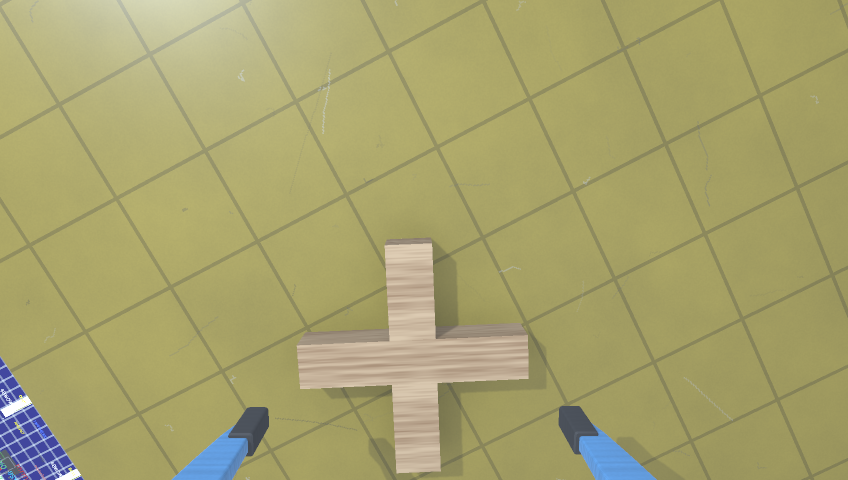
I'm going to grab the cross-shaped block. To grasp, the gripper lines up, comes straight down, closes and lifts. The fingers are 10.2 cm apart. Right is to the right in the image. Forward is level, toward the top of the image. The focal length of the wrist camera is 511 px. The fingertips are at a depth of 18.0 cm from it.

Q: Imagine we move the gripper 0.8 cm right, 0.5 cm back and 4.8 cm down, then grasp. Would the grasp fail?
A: Yes.

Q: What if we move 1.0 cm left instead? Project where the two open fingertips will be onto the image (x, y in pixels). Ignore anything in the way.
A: (241, 417) and (530, 416)

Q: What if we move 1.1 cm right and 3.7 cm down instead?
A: (320, 374) and (560, 373)

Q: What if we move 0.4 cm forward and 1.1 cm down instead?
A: (277, 391) and (550, 390)
